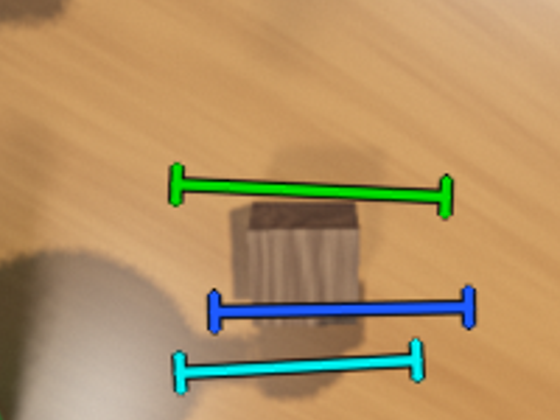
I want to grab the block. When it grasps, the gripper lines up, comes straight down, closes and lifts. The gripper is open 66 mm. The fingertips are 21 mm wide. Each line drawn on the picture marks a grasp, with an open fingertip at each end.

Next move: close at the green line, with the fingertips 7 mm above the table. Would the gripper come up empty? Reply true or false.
false
